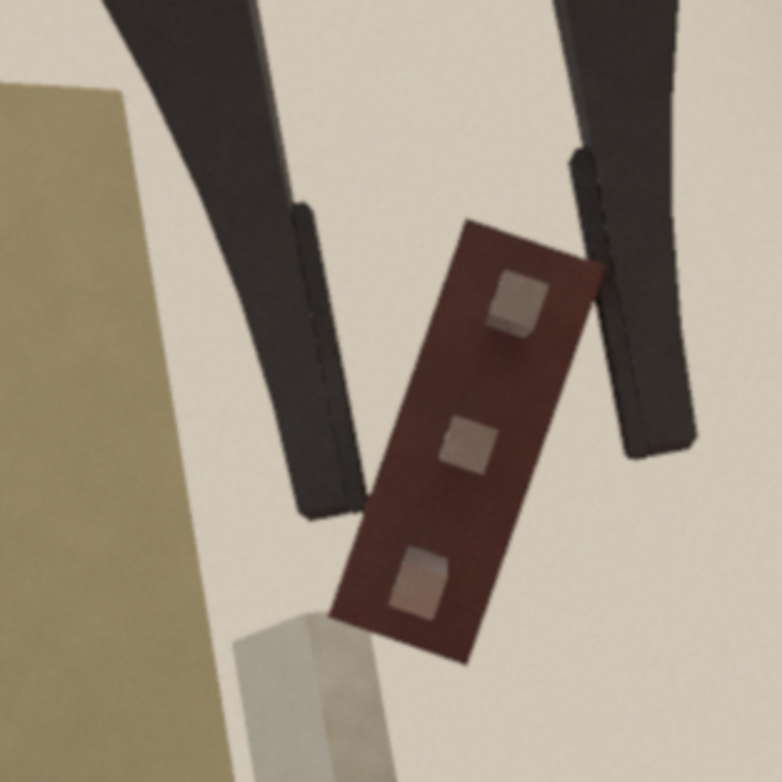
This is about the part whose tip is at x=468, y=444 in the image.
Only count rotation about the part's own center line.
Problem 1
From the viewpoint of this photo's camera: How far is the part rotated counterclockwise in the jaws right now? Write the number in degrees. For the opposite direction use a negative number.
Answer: -30
